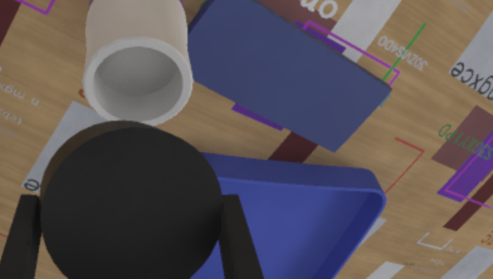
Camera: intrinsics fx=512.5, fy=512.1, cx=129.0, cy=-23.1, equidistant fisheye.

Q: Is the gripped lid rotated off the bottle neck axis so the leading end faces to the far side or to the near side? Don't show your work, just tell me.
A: Far side
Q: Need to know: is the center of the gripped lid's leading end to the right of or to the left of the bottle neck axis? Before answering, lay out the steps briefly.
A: Leading end at (120, 198), bottle neck at (137, 86)
Gap along the axis ≈ 51.7 mm
Pushed straight on, it lands at (122, 91)
Its miss has a component of 15.2 px left
Scale that way ≈ 2.88 px/mm
Offset = 15.2 / 2.88 = 5.3 mm
Final answer: Left
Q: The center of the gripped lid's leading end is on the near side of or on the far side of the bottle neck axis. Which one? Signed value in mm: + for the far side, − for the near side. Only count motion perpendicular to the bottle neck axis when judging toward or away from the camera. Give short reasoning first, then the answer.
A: Leading end at (120, 198), bottle neck at (137, 86)
Gap along the axis ≈ 51.7 mm
Pushed straight on, it lands at (122, 91)
Its miss has a component of 5.5 px to the far side
Scale that way ≈ 2.37 px/mm
Offset = 5.5 / 2.37 = 2.3 mm
Final answer: 2.3
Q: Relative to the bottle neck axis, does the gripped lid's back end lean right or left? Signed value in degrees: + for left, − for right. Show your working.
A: Leading end at (120, 198)
20 mm back along its center line: (135, 218)
If it were straight, that would be at (119, 256)
The difference has a component of 16.1 px right
At about 4.3 px/mm, that's 16.1 / 4.3 = 3.7 mm
Its back end leans asin(3.7 / 20) = 11° that way, so its leading end points left
Final answer: -11
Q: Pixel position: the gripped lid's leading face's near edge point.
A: (110, 120)
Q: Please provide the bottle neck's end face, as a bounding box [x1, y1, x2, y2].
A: [84, 39, 190, 127]
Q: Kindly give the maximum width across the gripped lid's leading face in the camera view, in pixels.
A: 159
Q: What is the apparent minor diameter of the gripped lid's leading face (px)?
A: 150
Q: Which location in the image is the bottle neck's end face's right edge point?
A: (190, 85)
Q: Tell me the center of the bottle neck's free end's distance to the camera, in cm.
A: 17.9 cm
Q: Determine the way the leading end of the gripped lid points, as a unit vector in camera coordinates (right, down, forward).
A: [-0.19, 0.19, 0.96]
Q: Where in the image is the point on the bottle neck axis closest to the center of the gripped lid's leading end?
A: (140, 192)
